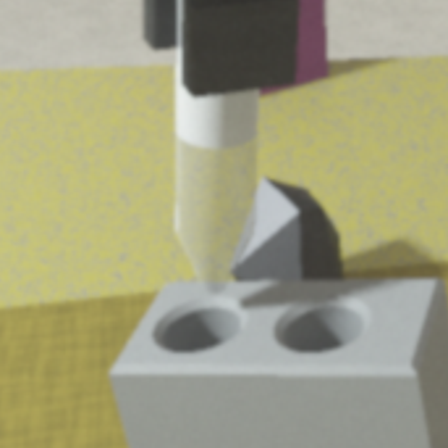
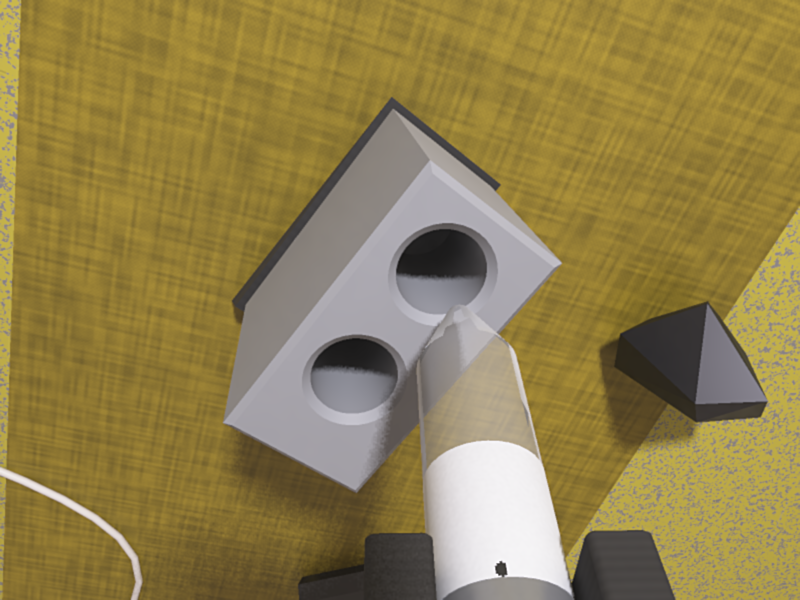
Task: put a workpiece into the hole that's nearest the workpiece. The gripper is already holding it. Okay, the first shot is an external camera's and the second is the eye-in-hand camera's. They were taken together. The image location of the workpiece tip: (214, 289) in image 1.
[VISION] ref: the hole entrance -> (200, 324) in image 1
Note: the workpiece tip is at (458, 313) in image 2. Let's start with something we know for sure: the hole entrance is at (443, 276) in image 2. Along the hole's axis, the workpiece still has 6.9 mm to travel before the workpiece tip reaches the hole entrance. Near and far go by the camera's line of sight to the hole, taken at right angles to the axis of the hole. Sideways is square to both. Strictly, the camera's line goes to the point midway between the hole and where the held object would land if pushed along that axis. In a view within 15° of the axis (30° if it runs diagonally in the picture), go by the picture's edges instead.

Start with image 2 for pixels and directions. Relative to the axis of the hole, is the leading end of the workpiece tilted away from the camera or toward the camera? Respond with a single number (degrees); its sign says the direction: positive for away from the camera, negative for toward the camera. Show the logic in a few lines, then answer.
Leading end at (458, 313)
50 mm back along its center line: (486, 502)
If it were straight, that would be at (525, 455)
The difference has a component of 32.7 px away from the camera
At about 4.9 px/mm, that's 32.7 / 4.9 = 6.7 mm
Its rear end leans asin(6.7 / 50) = 8° that way, so its leading end points toward the camera
Answer: -8
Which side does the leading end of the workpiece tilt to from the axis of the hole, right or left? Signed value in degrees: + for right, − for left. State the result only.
10
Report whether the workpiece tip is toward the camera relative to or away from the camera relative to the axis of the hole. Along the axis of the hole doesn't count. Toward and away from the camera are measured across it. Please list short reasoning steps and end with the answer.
Image 2: leading end at (458, 313), hole at (443, 276)
Image 1: leading end at (214, 289), hole at (200, 324)
Let g be the gap along the axis, d the offset away from image 2's camera, and s the offset to the right in image 2
s ≈ -0.5 mm
In image 2 it looks 8.9 mm out along the axis: 0.43 g + 0.9 d = 8.9
In image 1 it looks 7.7 mm out along the axis: 0.85 g + 0.31 d + 0.42 s = 7.7
Solving: g = 6.9 mm, d = 6.6 mm
Answer: Away
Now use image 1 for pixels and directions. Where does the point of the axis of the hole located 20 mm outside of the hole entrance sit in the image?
(184, 257)
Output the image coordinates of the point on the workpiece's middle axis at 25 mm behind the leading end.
(216, 204)
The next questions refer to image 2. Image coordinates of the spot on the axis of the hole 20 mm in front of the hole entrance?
(461, 315)
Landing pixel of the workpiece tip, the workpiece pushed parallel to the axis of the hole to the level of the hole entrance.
(452, 300)
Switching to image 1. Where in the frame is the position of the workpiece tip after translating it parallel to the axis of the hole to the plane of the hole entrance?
(219, 311)
